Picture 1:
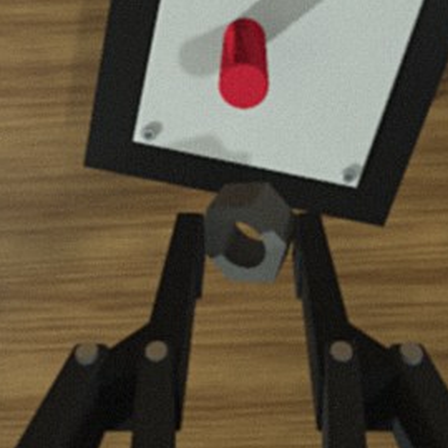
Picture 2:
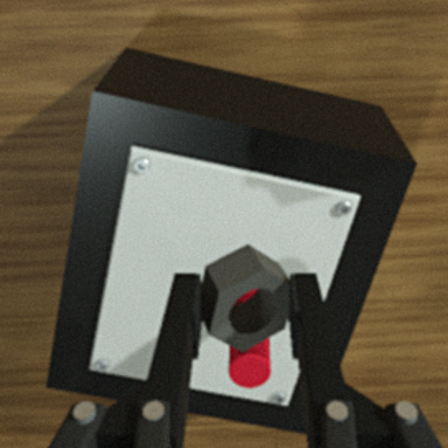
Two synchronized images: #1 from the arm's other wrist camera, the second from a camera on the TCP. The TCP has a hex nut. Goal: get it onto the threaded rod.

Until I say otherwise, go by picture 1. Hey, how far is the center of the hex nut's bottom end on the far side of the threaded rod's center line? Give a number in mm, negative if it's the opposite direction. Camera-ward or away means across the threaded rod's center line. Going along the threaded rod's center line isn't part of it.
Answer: 43.0

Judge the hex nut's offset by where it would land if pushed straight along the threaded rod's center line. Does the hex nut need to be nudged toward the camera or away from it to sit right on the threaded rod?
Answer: Toward it

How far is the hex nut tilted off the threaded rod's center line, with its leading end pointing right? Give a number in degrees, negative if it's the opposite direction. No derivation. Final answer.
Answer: 21

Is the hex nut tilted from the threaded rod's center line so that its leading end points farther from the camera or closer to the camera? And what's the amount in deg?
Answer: farther, 1°

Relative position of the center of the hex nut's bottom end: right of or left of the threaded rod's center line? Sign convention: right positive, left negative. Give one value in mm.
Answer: 3.8
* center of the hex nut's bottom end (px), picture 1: [256, 218]
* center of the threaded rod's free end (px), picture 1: [243, 87]
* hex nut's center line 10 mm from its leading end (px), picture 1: [244, 237]
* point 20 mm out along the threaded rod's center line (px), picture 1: [243, 118]
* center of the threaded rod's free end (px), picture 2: [249, 372]
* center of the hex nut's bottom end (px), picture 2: [237, 283]
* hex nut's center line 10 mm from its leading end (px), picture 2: [249, 303]
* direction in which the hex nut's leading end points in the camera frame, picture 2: [-0.37, -0.33, 0.87]
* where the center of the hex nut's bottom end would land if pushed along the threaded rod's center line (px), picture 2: [237, 271]
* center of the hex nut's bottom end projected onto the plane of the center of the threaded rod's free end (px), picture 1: [256, 206]
